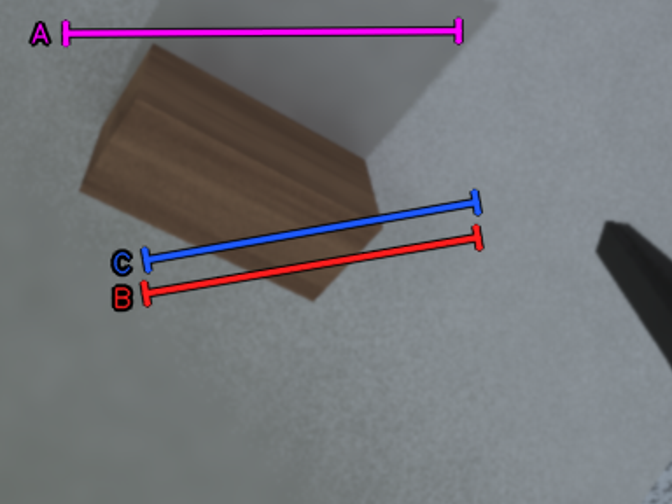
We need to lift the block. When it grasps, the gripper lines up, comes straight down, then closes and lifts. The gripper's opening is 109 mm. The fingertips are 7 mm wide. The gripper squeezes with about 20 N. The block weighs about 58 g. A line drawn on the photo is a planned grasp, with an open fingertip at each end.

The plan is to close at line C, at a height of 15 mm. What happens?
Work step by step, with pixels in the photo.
Open fingertips: [146, 260] and [476, 202]
Way in: clear.
The fingers overlap it by 20 mm from their tips.
They meet a corner or a slope.
That's too steep for friction to hold.
Answer: It slips out as the fingers close.
